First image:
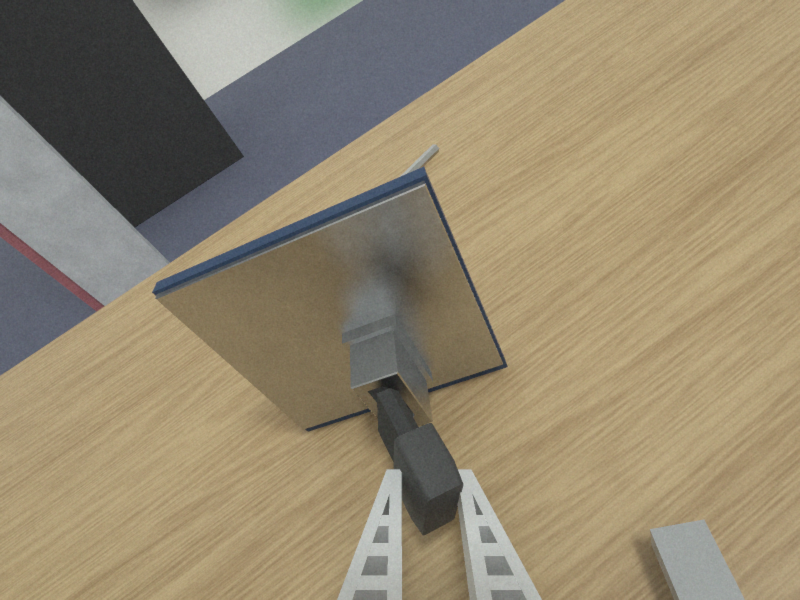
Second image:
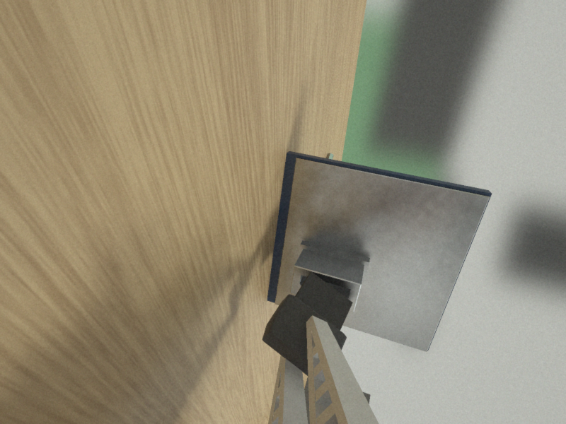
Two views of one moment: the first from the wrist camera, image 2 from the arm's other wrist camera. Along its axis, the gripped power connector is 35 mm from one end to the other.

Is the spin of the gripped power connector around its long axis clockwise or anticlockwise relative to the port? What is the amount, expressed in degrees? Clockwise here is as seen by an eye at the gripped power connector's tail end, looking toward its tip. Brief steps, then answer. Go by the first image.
Across its tip, its midline runs from (377, 412) to (397, 404)
Matched to the port, that would run from (378, 415) to (396, 402)
So it's rolled about 23° clockwise
Answer: clockwise, 23 deg
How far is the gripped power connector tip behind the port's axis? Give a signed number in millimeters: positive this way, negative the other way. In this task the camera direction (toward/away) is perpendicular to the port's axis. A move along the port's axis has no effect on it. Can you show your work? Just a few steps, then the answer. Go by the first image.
The first image: tip at (387, 408), port at (394, 406)
The second image: tip at (328, 289), port at (323, 289)
Let g be the gap along the axis, d the offset away from the first image's camera, and s the offset to the right in the first image
s ≈ -2.2 mm
In the first image it looks 0.5 mm out along the axis: 0.83 g + 0.56 d = 0.5
In the second image it looks 2.1 mm across the axis (right is positive): -0.96 d - 0.27 s = 2.1
Solving: g = 1.7 mm, d = -1.6 mm
Answer: -1.6
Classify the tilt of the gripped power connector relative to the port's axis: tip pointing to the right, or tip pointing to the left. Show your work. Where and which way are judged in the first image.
Tip at (387, 408)
30 mm back along its center line: (432, 493)
If it were straight, that would be at (395, 502)
The difference has a component of 38.4 px to the right
At about 3.61 px/mm, that's 38.4 / 3.61 = 10.6 mm
Its tail end leans asin(10.6 / 30) = 21° that way, so its tip points to the left
Answer: left
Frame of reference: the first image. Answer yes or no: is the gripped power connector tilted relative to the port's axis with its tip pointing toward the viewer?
yes
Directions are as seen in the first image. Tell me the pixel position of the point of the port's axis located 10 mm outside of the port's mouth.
(396, 433)
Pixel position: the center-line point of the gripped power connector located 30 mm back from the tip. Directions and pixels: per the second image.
(298, 345)
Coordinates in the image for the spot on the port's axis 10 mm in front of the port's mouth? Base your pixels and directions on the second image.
(319, 302)
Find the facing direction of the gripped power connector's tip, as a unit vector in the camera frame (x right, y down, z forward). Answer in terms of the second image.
[0.49, -0.56, 0.67]
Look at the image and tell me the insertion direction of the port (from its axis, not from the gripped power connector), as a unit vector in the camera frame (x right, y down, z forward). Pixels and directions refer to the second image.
[0.30, -0.34, 0.89]
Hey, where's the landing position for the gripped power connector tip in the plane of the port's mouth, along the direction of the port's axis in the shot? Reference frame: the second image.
(329, 287)
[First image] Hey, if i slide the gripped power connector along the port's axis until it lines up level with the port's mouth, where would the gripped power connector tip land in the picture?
(387, 404)
